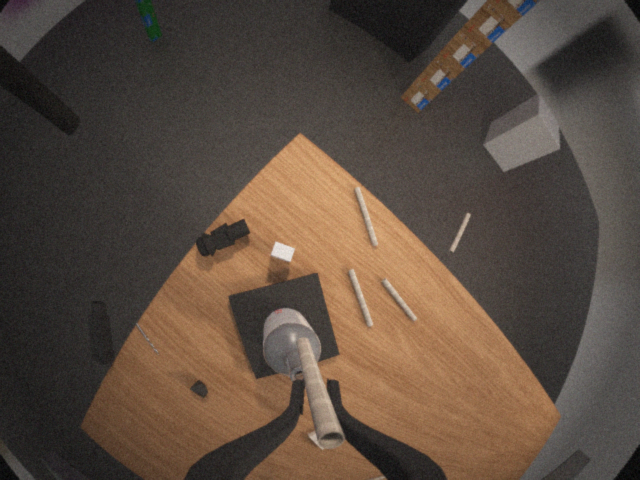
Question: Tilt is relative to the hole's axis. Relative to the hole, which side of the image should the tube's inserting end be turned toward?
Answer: Left
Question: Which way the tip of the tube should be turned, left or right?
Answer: It should be turned to the left.
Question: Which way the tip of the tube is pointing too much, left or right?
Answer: It points too much to the right.
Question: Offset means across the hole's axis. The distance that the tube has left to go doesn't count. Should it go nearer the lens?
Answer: No
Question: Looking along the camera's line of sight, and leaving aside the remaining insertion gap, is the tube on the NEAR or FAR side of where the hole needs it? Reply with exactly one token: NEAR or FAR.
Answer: NEAR
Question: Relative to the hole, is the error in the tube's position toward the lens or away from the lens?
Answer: Toward the lens
